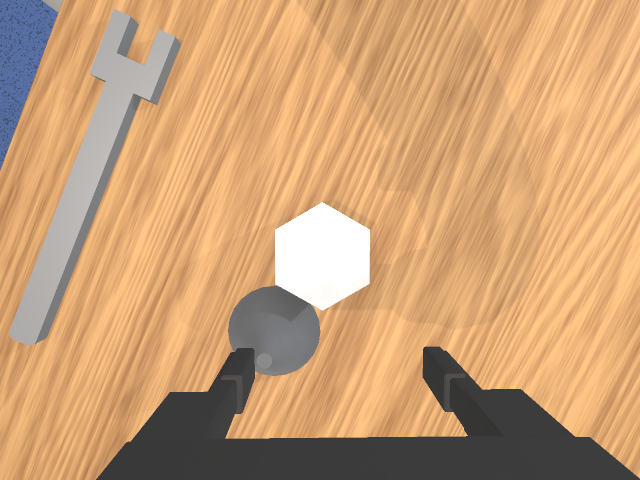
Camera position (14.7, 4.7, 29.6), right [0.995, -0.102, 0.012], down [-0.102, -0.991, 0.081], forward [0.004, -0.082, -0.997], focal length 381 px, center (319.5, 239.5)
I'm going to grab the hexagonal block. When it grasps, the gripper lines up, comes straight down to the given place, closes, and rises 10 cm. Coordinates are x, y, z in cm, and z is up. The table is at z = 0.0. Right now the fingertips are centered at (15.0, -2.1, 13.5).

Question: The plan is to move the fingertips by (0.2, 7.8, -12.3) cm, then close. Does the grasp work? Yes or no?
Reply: No

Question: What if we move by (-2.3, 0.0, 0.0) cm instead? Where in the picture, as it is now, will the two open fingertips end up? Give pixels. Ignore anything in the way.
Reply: (201, 369) and (369, 368)

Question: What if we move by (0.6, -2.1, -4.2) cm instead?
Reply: (281, 369) and (414, 368)

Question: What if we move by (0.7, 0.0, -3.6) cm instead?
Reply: (279, 334) and (417, 333)

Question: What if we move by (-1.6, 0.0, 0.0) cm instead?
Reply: (217, 367) and (385, 366)
